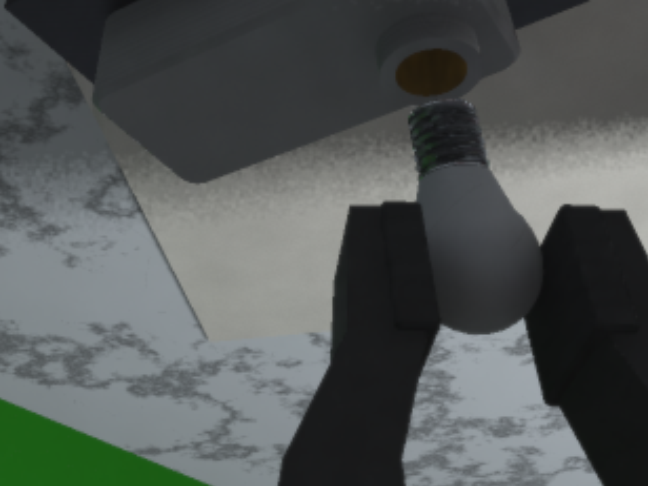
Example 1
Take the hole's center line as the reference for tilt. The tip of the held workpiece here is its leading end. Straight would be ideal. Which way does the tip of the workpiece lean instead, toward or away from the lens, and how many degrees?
Toward the lens, 11°
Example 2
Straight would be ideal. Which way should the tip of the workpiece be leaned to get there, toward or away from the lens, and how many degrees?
Away from the lens, 11°
